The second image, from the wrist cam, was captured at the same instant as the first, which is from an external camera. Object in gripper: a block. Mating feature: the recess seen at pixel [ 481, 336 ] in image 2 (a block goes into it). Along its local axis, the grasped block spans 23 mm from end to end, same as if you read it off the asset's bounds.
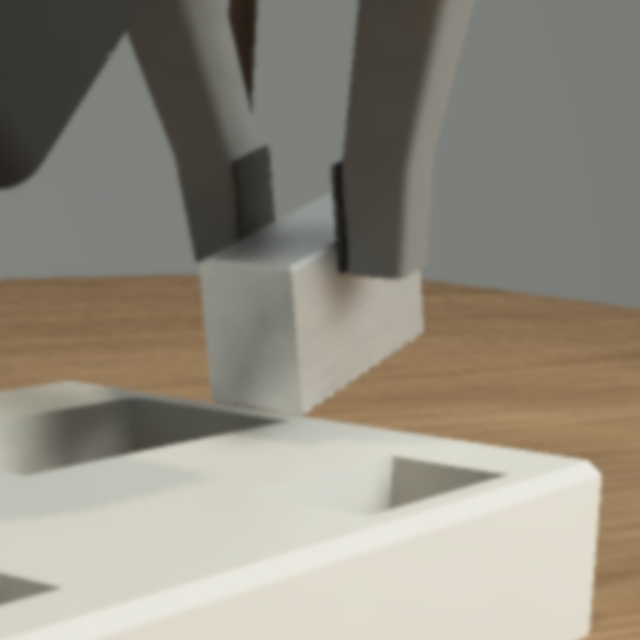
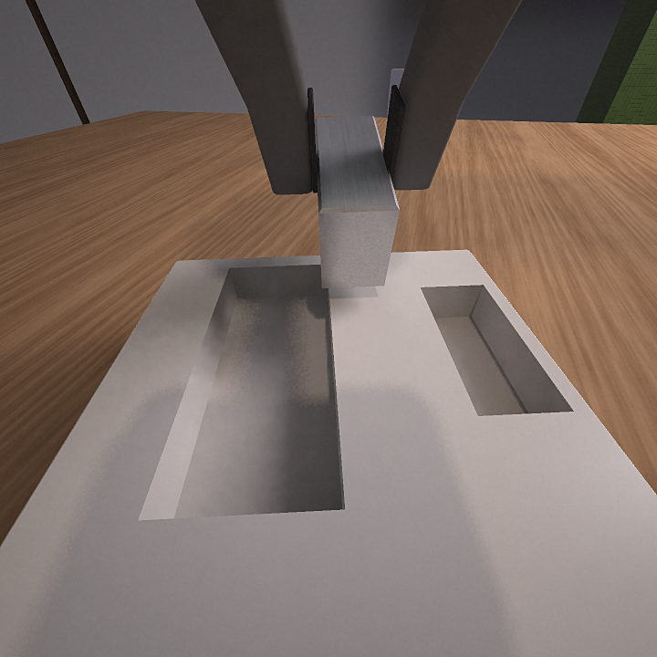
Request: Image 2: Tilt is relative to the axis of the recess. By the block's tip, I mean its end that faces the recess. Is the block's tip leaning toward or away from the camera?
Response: It's leaning away from the camera.

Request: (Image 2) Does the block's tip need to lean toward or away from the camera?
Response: It needs to lean toward the camera.

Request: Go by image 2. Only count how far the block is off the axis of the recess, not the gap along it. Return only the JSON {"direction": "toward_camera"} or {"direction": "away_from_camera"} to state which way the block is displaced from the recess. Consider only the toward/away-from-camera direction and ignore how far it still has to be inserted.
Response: {"direction": "away_from_camera"}

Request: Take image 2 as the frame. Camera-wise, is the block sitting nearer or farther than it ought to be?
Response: farther

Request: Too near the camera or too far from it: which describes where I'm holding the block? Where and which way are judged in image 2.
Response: Too far from it.

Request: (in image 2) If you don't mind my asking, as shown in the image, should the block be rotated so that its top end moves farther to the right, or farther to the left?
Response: Its top end should move 4° farther to the left.

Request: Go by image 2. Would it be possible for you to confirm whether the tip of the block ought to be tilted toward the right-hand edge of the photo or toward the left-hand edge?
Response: It ought to be tilted toward the right-hand edge.

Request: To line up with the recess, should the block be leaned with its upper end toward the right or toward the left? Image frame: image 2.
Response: Its upper end should be leaned toward the left.

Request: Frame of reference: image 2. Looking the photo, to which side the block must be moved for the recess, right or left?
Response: Right
